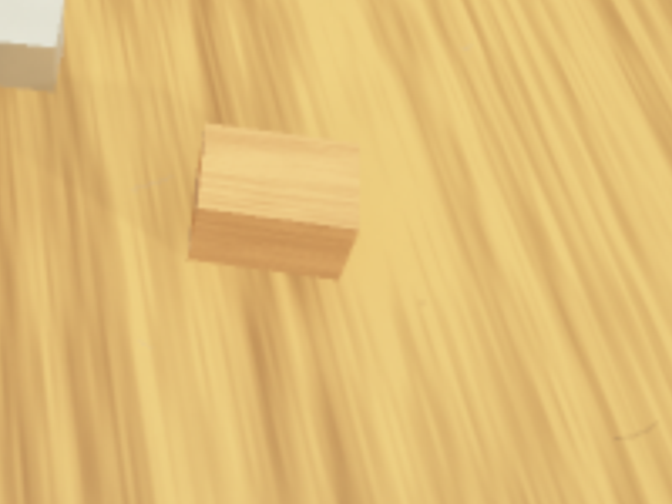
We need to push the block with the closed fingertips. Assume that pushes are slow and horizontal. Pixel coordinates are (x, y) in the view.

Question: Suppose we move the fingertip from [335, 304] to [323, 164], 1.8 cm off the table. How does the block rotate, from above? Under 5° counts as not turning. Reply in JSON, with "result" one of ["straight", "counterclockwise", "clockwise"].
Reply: {"result": "counterclockwise"}
